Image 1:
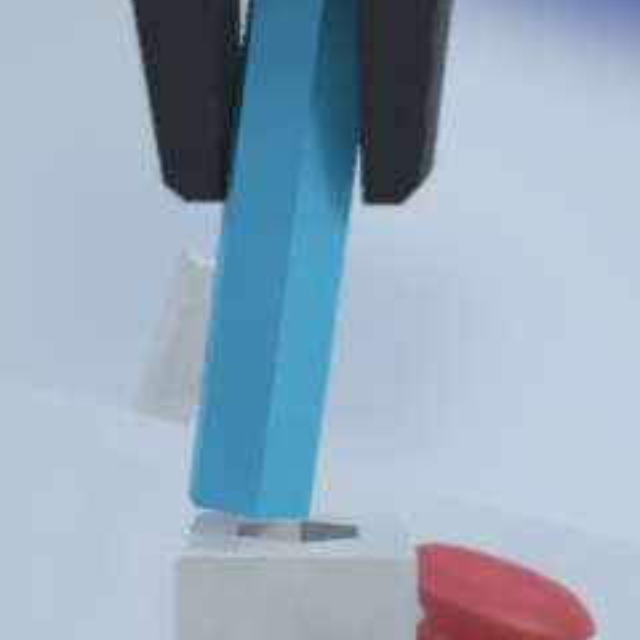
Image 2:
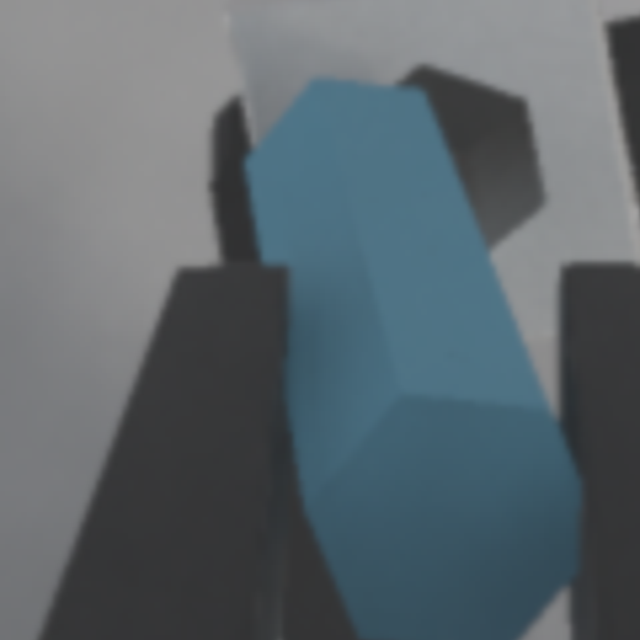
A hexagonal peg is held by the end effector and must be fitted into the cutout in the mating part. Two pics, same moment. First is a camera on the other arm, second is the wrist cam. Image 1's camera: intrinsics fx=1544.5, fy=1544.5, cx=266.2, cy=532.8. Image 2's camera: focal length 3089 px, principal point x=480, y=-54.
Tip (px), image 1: x=247, y=506
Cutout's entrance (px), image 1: x=298, y=531
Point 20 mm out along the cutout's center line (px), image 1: x=300, y=318
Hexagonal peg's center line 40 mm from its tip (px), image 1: x=302, y=76
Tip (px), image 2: x=353, y=174
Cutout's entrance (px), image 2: x=441, y=169
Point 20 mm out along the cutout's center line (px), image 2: x=437, y=283
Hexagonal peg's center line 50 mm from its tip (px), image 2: x=451, y=511
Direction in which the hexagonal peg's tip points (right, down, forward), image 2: [-0.12, -0.21, 0.97]
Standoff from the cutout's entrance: 2.1 mm
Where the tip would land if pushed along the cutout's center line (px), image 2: x=355, y=163
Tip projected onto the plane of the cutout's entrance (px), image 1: x=247, y=528
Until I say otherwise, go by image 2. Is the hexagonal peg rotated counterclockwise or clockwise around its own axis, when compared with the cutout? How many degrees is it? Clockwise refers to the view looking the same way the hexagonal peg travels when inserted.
Counterclockwise, 10°
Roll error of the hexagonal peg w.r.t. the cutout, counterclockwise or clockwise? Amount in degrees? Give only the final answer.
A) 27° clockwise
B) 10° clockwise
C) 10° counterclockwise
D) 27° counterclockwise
C
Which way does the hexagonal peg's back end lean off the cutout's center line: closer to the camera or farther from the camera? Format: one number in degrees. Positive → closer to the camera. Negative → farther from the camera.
1
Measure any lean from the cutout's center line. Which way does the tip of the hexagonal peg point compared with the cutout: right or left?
Left
